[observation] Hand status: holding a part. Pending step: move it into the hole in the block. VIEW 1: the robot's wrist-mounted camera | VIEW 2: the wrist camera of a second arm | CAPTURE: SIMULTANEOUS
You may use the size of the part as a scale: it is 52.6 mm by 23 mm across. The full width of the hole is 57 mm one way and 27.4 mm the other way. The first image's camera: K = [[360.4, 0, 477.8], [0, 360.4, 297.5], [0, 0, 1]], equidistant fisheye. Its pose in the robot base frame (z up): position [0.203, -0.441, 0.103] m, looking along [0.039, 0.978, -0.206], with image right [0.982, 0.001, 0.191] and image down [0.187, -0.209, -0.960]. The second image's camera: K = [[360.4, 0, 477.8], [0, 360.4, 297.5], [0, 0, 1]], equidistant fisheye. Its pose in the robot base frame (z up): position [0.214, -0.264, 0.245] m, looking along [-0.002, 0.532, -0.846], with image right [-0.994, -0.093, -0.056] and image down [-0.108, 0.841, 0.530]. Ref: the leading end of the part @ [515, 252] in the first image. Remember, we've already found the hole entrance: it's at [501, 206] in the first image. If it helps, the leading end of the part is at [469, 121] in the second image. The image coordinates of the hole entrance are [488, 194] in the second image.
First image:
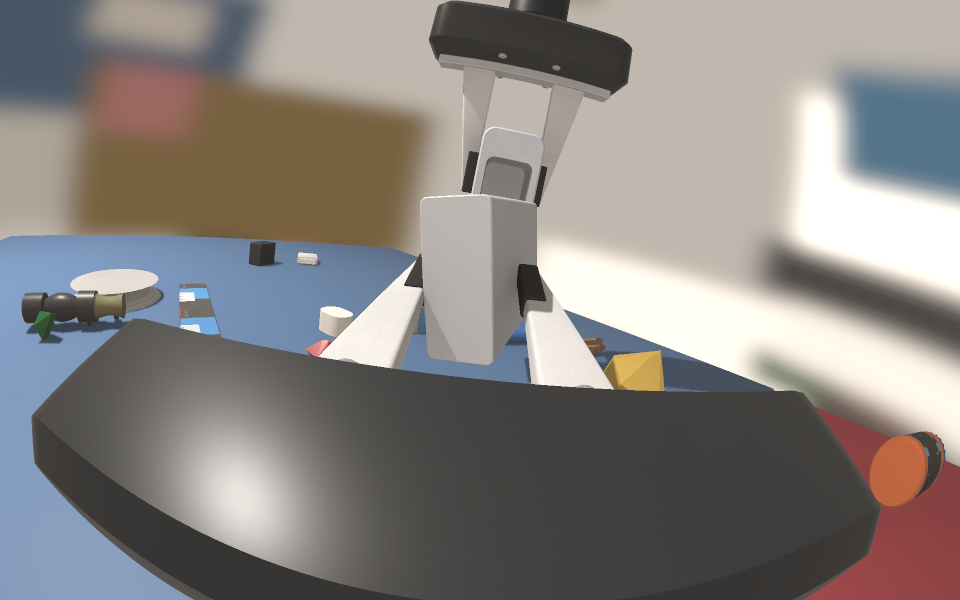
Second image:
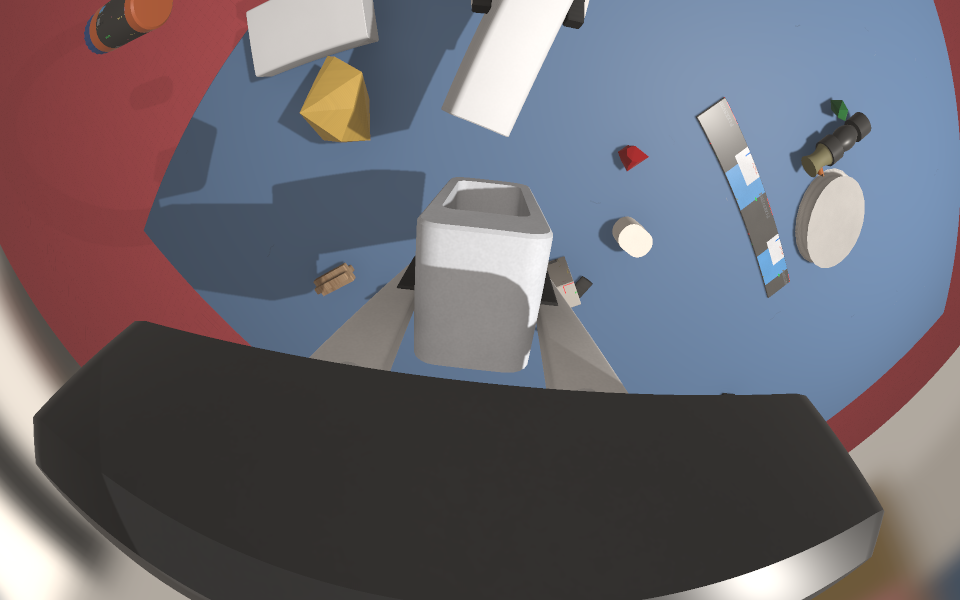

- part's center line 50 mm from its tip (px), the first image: [488, 266]
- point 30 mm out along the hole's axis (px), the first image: [503, 209]
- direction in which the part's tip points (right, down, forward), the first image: [0.31, -0.22, 0.92]
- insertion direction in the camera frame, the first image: [0.02, -0.29, 0.96]
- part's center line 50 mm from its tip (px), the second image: [517, 17]
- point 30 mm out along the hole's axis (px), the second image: [497, 114]
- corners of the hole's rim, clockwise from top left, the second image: [459, 180], [520, 186], [532, 218], [440, 207]
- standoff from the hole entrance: 26.9 mm
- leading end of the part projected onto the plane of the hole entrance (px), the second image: [463, 183]
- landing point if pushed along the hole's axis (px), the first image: [511, 245]

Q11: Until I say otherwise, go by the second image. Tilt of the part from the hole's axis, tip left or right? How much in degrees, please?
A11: left, 17 deg

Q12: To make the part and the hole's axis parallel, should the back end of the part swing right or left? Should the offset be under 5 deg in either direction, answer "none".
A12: left

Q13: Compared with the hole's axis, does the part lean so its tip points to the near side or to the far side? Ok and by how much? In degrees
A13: far side, 1 deg

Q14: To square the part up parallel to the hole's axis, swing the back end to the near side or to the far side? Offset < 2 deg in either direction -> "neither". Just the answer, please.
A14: neither

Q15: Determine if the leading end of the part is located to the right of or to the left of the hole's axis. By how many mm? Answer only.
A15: left, 10.1 mm

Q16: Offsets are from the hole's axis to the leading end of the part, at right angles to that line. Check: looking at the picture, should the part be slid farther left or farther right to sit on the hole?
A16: Farther right

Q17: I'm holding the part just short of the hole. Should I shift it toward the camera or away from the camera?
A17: I should shift it toward the camera.

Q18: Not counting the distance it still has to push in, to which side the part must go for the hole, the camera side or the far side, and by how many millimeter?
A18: To the camera side, 21.8 mm.

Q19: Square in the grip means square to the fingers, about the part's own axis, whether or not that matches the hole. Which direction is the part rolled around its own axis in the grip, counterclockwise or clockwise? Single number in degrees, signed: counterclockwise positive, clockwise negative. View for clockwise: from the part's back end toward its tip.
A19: 8

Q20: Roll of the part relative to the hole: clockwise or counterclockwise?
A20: counterclockwise

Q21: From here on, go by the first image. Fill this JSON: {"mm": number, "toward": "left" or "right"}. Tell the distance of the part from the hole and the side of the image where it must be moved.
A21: {"mm": 6.7, "toward": "left"}

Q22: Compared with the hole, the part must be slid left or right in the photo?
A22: Left
